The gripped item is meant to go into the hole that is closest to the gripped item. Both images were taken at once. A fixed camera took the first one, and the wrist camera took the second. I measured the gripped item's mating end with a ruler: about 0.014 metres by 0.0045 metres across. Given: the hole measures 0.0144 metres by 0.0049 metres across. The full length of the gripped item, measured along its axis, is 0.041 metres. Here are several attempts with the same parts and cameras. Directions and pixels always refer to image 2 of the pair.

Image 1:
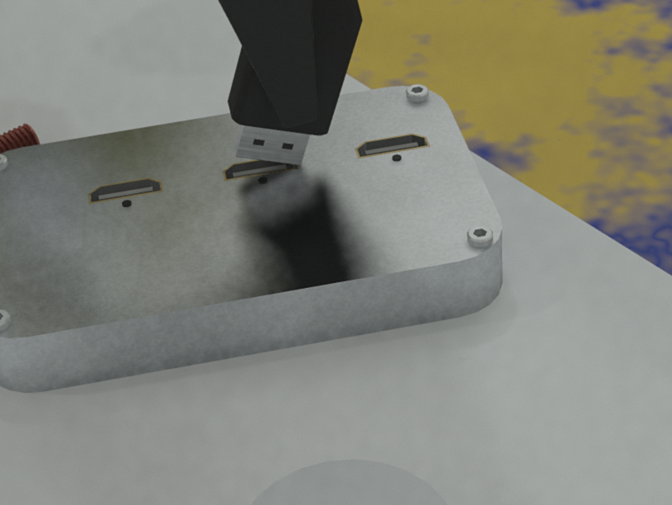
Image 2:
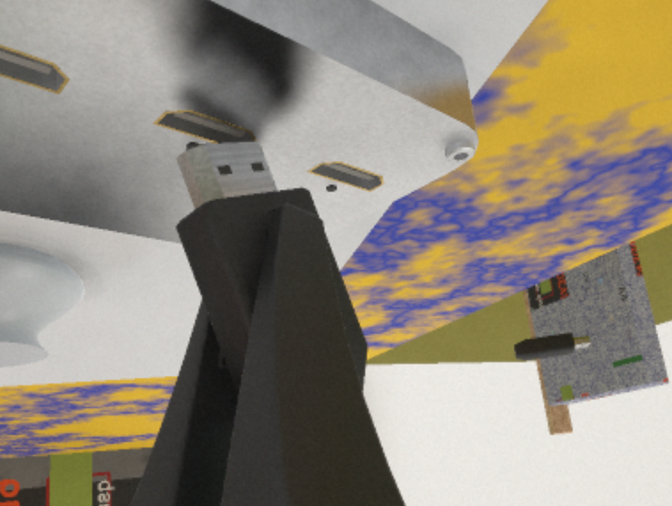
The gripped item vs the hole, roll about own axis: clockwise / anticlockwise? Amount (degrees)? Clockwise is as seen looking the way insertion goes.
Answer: 0°

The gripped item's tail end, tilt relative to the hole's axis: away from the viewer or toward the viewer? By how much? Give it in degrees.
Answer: away, 11°

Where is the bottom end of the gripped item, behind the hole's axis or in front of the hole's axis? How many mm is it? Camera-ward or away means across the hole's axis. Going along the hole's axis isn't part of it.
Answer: behind, 1.0 mm

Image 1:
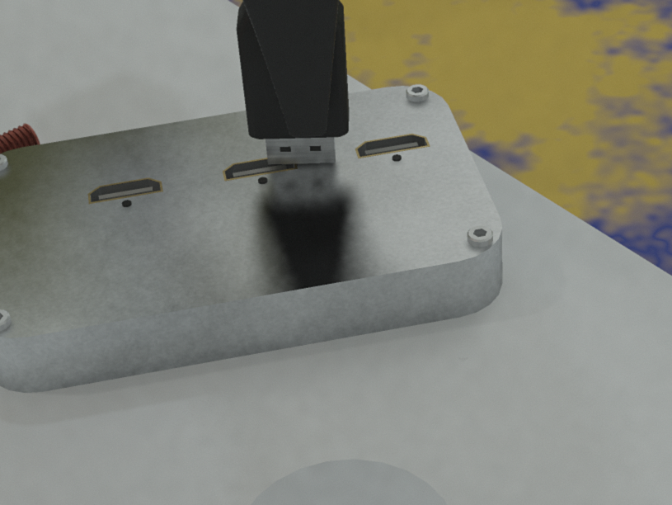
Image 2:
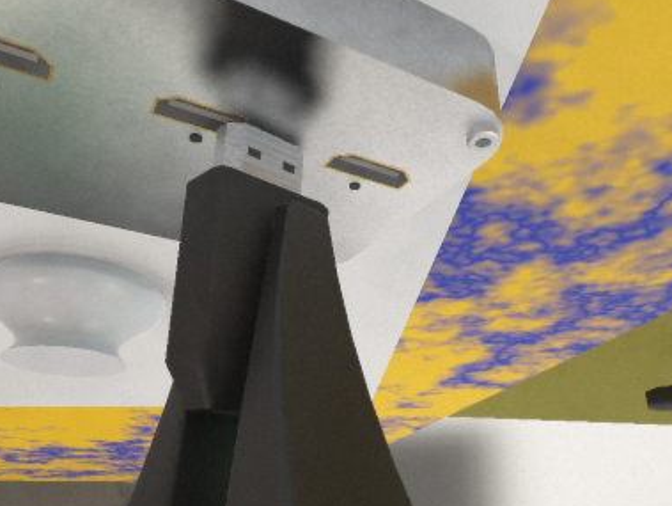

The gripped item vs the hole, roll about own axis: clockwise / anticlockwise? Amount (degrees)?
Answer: clockwise, 12°

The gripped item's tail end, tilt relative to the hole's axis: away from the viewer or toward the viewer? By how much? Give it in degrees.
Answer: away, 7°

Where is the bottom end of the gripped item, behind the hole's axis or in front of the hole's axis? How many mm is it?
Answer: behind, 2.8 mm

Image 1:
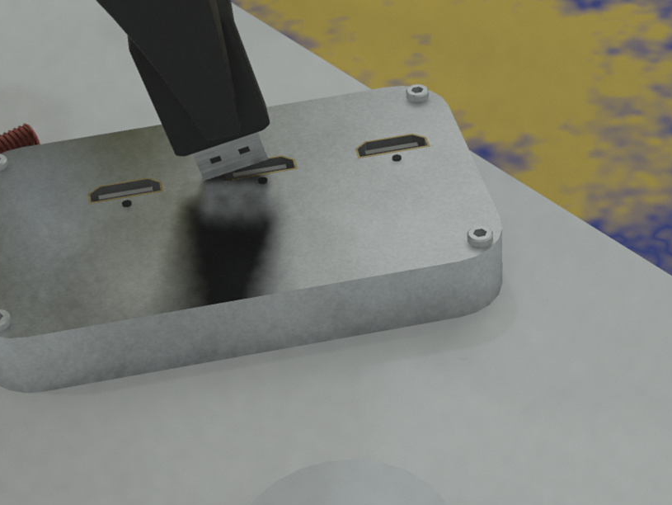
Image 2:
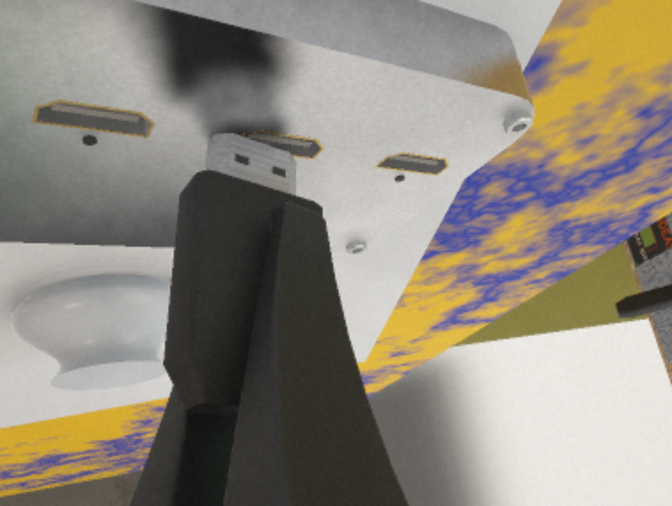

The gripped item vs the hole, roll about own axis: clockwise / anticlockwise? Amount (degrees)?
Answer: clockwise, 1°

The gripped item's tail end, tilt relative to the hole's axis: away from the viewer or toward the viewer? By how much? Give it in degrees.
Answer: toward, 4°

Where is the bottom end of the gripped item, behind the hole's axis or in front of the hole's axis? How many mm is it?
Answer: in front, 2.6 mm
